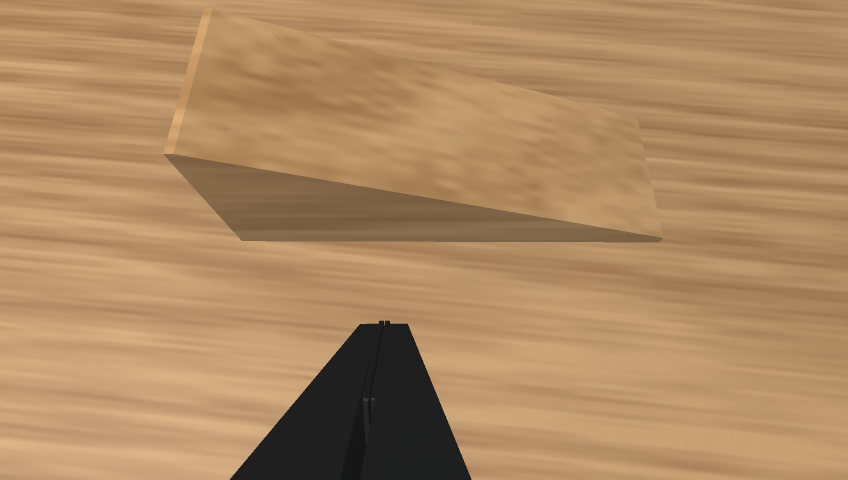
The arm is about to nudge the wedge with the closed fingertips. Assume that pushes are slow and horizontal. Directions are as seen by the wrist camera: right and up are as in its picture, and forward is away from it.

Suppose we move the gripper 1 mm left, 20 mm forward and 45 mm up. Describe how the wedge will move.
It slides along with almost no turn.

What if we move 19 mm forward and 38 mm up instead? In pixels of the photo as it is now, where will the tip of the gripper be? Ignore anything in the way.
(391, 191)
